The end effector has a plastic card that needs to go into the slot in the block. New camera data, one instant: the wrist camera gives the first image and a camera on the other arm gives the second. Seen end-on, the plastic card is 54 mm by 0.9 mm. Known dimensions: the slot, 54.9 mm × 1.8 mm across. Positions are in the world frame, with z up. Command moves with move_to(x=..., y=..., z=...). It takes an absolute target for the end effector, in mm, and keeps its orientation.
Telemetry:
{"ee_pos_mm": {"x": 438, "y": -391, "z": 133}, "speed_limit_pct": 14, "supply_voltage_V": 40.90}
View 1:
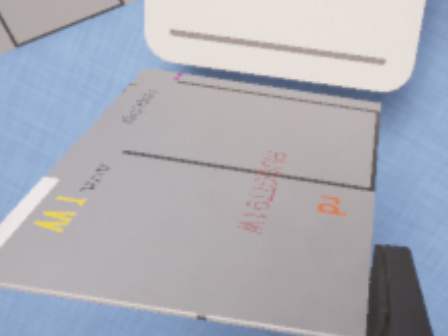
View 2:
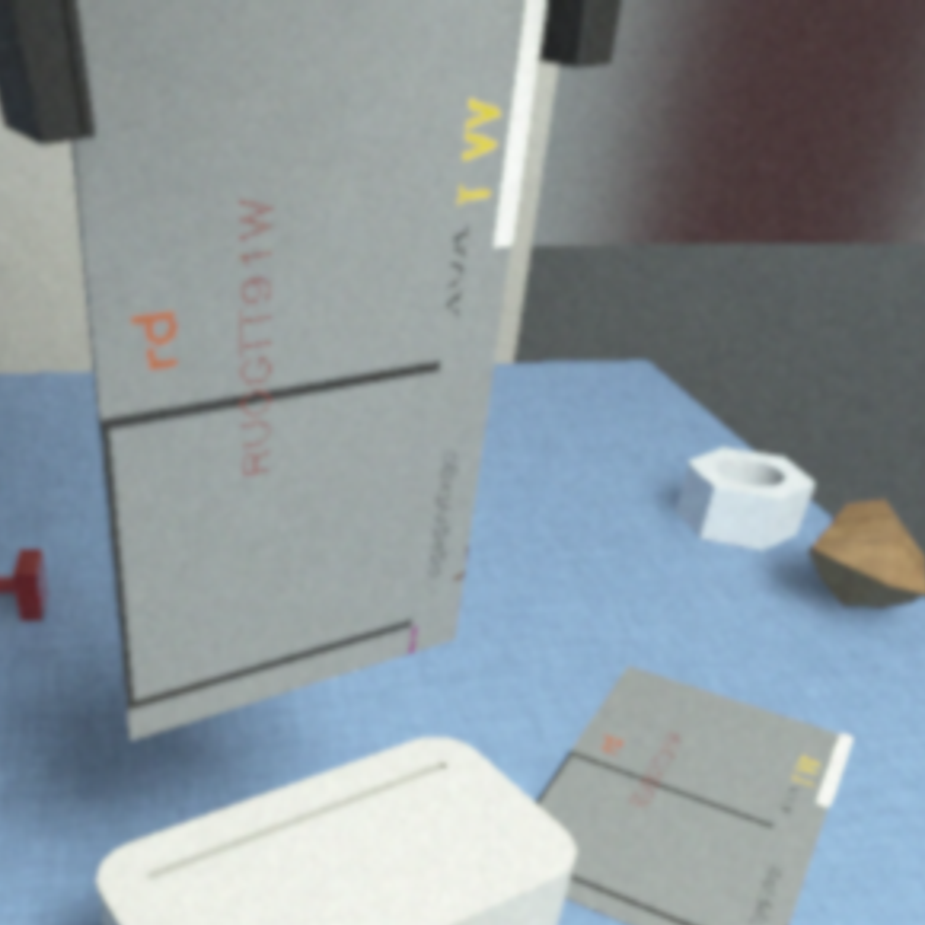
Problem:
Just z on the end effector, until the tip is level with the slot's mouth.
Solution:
move_to(x=438, y=-391, z=109)
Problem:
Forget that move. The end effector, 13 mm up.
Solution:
move_to(x=438, y=-391, z=146)
